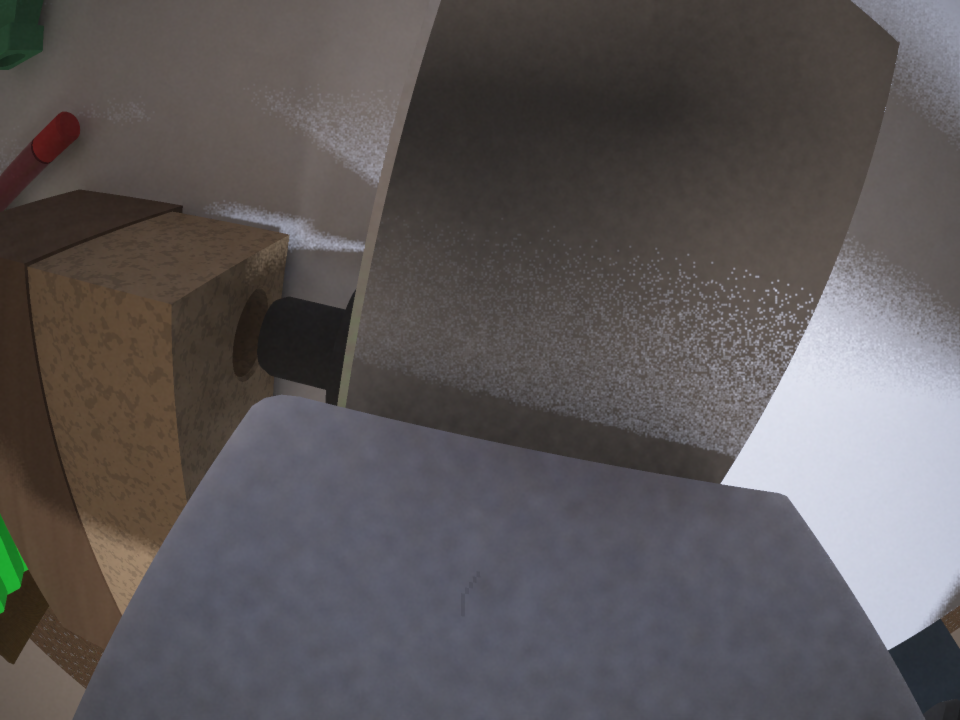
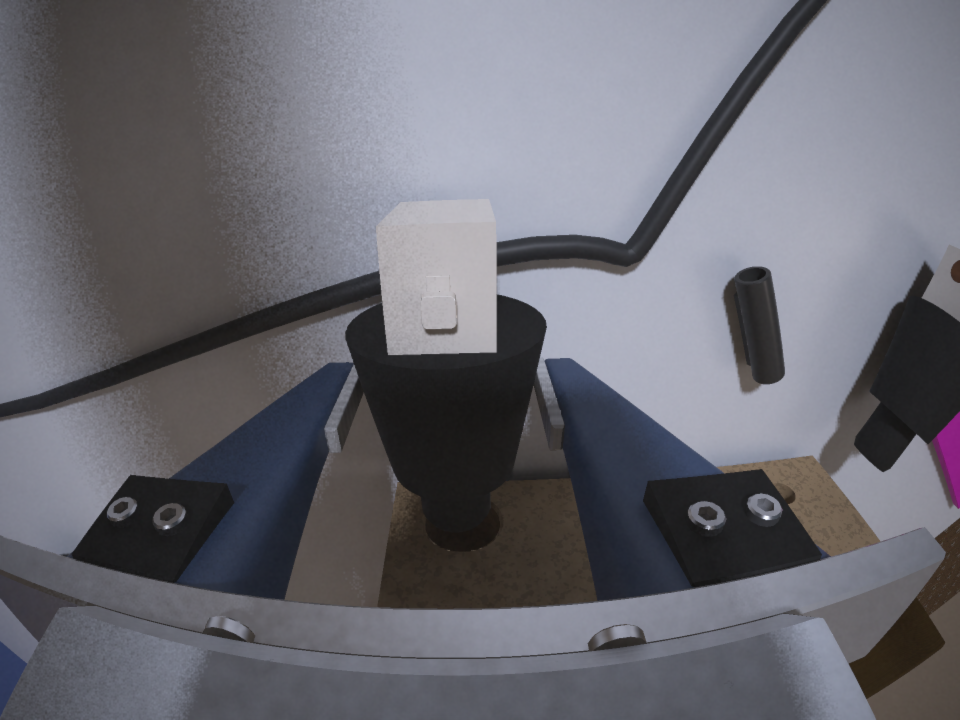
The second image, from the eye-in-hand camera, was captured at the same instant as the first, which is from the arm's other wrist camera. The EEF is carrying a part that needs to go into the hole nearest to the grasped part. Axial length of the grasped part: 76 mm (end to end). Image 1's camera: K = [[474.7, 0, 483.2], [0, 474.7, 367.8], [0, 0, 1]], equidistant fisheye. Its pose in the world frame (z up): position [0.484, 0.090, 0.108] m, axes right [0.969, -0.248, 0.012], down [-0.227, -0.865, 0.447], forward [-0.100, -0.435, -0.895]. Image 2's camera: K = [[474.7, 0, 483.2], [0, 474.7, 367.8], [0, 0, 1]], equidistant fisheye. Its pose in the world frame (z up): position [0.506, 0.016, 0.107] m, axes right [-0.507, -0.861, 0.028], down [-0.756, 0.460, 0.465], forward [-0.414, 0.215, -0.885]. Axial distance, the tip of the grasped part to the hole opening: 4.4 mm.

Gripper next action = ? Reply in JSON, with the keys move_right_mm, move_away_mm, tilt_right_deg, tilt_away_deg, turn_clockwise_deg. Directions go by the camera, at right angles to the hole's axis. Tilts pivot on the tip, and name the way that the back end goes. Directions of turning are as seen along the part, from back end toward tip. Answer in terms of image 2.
{"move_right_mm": 1.4, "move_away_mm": 0.5, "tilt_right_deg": 0, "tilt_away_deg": 0, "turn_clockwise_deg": 0}
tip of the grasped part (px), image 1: (271, 333)
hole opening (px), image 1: (253, 333)
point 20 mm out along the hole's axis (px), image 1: (336, 354)
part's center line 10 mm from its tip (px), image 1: (312, 344)
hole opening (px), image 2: (462, 521)
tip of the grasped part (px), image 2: (456, 511)
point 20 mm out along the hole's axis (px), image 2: (459, 464)
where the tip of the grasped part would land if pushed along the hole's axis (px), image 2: (457, 522)
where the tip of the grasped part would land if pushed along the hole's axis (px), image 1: (253, 329)
